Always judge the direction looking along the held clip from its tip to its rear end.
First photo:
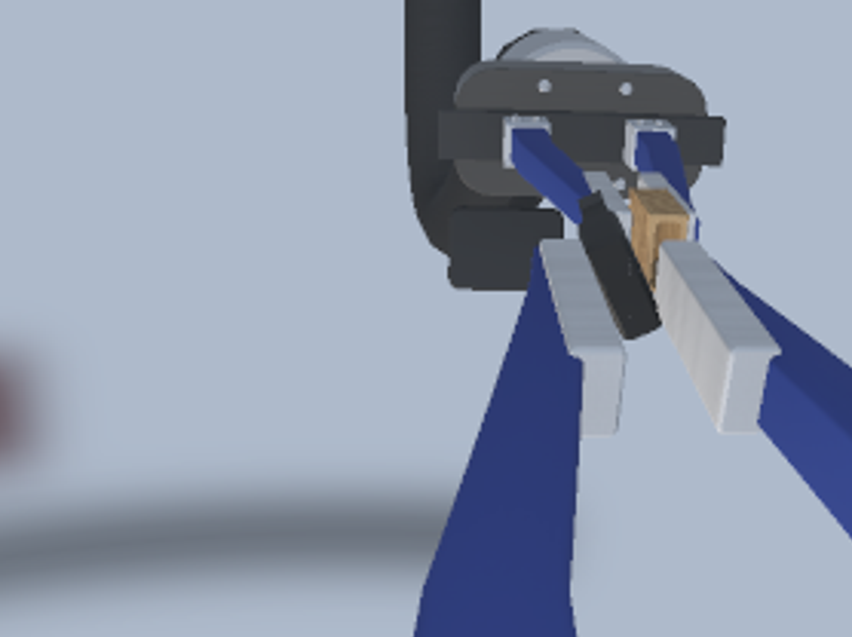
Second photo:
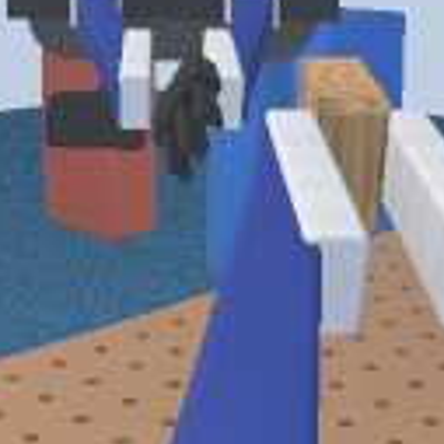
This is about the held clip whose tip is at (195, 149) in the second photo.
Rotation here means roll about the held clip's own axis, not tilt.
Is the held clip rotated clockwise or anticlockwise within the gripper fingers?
clockwise
